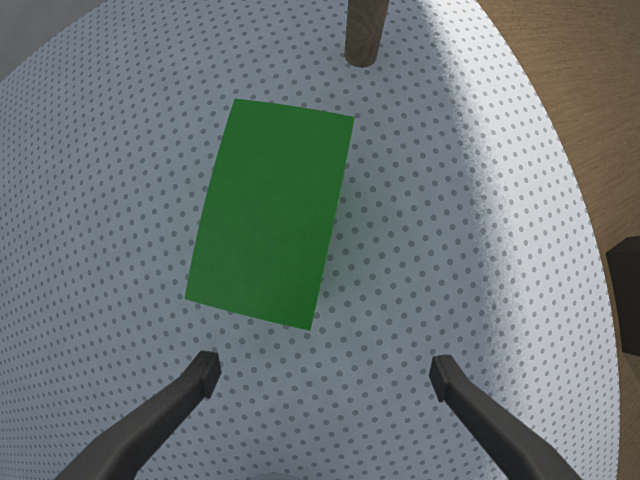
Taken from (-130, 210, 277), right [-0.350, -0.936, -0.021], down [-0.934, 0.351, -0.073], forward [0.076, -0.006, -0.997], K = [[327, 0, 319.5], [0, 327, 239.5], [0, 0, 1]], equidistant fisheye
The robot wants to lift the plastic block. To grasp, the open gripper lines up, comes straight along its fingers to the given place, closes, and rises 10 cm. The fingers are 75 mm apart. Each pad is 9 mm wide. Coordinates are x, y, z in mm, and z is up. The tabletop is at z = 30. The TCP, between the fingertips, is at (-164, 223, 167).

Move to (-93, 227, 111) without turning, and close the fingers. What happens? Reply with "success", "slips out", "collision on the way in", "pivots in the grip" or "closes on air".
success

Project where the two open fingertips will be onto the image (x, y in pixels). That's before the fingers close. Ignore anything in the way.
(203, 208) and (342, 208)

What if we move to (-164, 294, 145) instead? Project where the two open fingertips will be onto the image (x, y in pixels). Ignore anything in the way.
(115, 382) and (259, 404)

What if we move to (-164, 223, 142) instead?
(237, 346) and (413, 349)
